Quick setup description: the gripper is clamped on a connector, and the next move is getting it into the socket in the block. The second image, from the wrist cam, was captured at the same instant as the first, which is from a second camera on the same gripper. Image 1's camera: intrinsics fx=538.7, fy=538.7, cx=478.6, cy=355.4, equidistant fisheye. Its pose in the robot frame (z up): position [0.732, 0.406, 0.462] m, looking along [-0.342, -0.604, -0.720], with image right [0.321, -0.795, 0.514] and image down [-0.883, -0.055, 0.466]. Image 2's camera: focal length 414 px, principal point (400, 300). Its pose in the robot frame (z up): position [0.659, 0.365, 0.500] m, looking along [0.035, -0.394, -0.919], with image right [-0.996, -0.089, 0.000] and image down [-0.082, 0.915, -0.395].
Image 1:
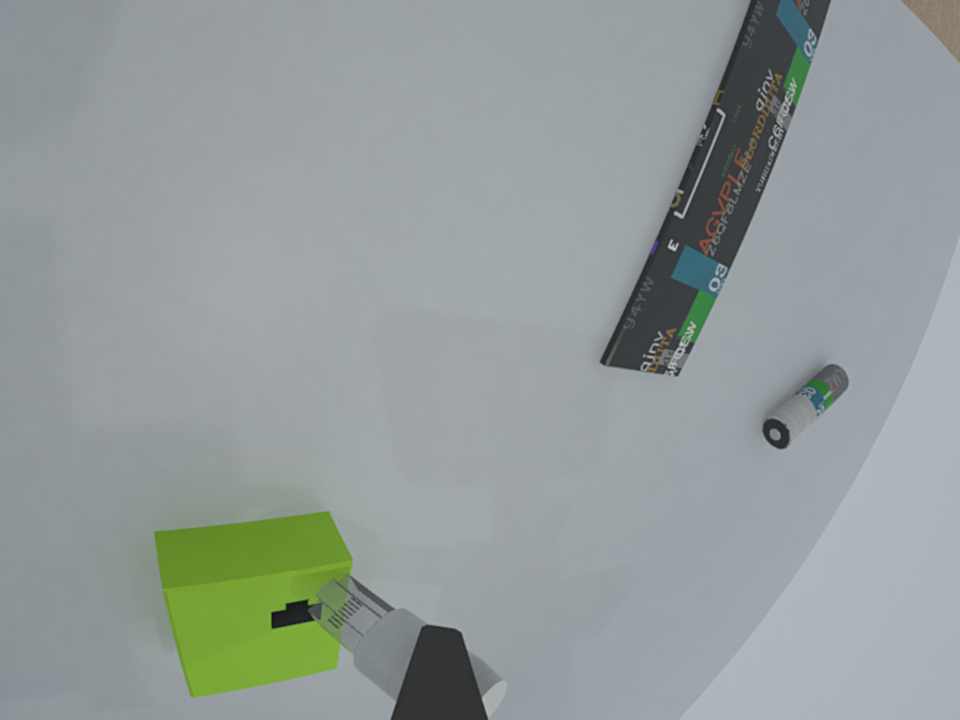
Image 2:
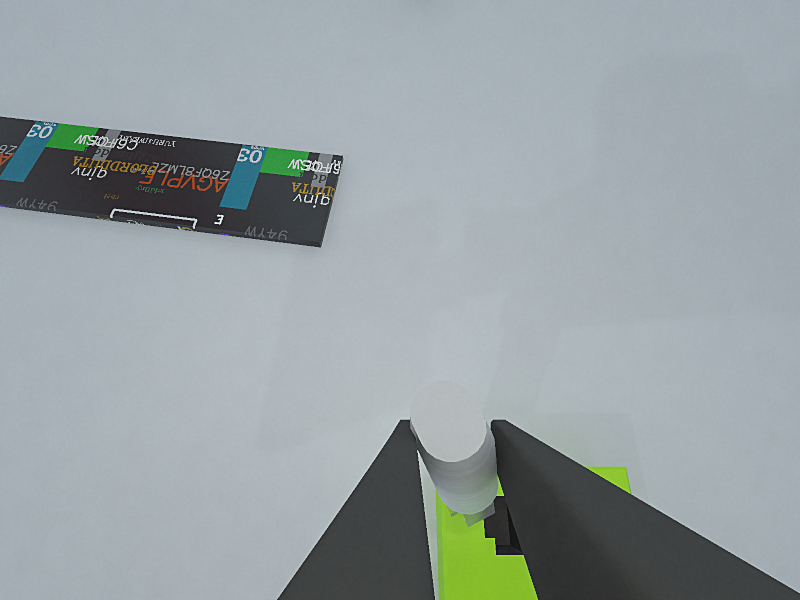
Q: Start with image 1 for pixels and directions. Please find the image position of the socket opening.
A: (296, 616)
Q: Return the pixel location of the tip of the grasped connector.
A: (332, 599)
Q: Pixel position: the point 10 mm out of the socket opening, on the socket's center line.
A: (311, 652)
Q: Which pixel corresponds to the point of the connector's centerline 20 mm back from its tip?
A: (400, 653)
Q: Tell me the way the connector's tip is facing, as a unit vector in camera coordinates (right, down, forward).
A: [-0.77, -0.25, 0.58]
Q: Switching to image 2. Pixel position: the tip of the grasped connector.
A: (468, 494)
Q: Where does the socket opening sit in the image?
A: (508, 524)
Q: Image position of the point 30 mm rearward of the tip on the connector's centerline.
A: (453, 443)
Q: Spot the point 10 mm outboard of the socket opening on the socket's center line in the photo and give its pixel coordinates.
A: (520, 529)
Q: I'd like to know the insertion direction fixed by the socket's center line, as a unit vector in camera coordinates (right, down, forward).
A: [0.00, 0.40, 0.92]
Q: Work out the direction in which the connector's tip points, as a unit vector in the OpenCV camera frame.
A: [0.21, 0.64, 0.74]
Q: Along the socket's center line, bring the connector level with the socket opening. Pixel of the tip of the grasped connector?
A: (465, 493)
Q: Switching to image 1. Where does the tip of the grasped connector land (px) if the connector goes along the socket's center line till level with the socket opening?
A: (326, 585)
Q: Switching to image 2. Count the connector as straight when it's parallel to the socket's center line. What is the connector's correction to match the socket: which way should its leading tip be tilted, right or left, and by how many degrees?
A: Left, 12 degrees
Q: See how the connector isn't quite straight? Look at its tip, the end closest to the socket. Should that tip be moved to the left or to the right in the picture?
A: Left
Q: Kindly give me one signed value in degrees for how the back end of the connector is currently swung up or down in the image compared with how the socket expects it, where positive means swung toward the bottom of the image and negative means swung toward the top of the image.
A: -17°
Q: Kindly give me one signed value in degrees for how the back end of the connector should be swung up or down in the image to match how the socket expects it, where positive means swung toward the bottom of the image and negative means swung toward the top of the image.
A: +17°
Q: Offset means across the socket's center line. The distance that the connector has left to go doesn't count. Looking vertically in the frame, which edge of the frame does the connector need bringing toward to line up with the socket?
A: The bottom edge
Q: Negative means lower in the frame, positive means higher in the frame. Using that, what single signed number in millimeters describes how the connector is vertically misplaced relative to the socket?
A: +6 mm
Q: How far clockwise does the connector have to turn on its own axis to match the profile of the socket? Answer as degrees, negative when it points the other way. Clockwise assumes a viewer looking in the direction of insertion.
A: +24
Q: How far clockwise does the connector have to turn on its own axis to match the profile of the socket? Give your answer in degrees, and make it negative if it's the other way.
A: +24
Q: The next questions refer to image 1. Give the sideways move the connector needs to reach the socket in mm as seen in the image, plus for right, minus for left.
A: -9 mm
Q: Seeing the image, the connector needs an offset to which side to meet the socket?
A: The left
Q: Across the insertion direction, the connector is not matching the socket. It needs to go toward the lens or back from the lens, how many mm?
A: Back from the lens, 7 mm.
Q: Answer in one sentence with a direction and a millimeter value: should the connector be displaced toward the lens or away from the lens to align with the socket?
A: It should be displaced 7 mm away from the lens.
